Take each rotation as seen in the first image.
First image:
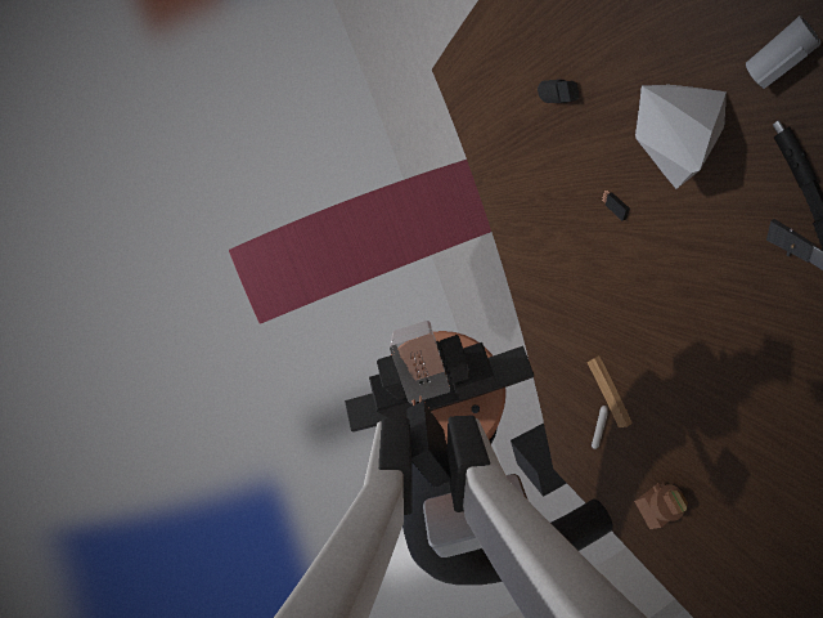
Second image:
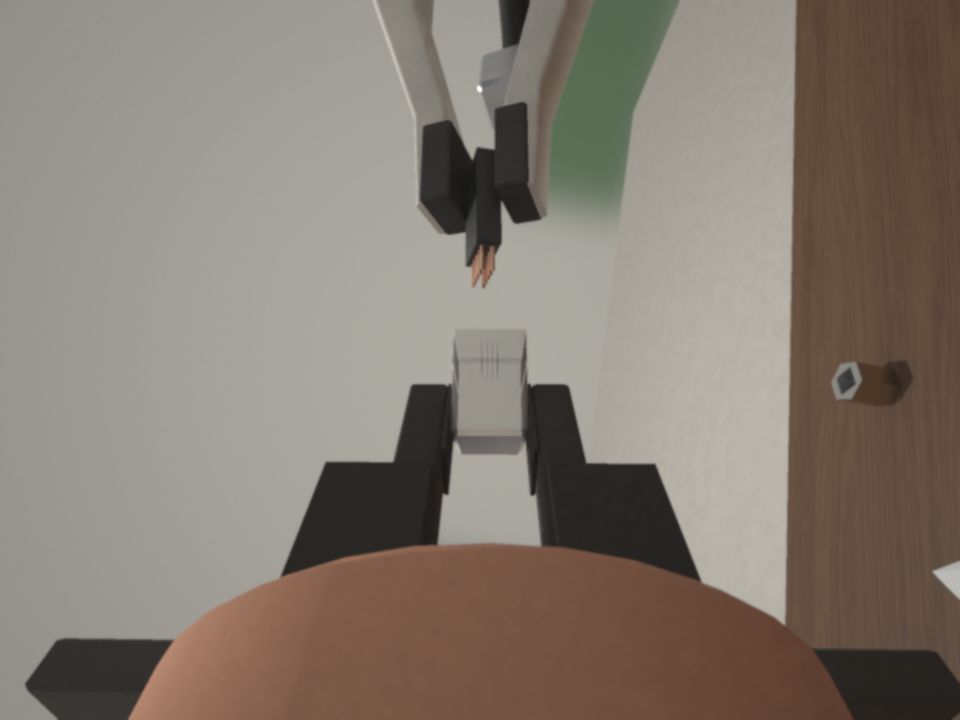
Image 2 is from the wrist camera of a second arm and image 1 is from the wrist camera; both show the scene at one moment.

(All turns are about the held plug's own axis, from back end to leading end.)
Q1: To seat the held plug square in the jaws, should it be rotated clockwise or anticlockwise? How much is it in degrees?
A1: Clockwise, 31°
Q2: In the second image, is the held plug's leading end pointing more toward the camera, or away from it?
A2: Toward
